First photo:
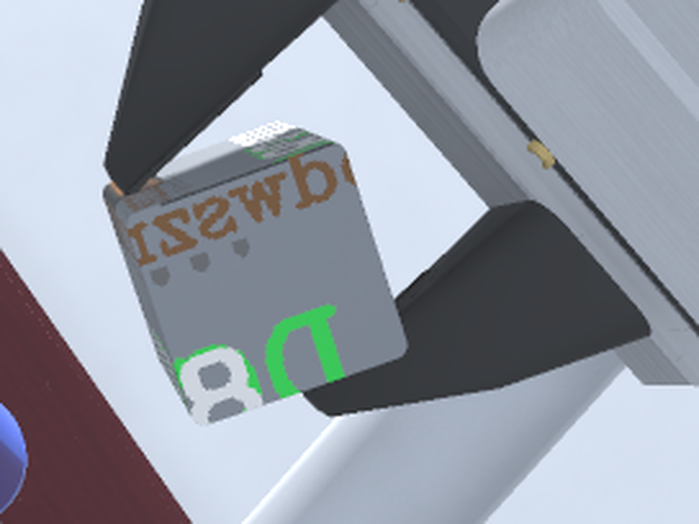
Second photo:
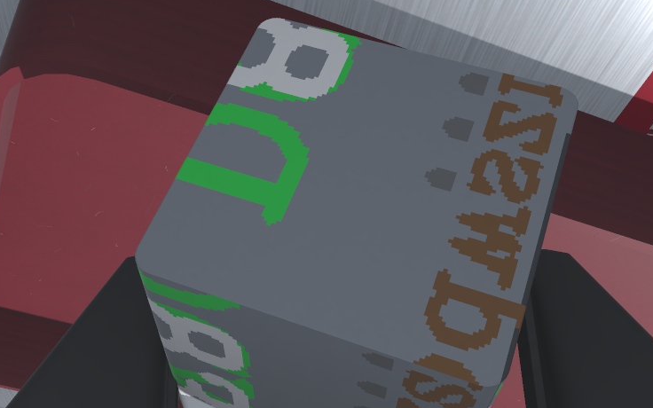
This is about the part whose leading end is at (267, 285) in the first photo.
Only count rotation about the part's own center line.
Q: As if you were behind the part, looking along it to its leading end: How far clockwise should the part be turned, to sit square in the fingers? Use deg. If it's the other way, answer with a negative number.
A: 22.6
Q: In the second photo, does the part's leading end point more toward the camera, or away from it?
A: toward
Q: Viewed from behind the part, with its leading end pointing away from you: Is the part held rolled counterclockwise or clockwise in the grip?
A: counterclockwise
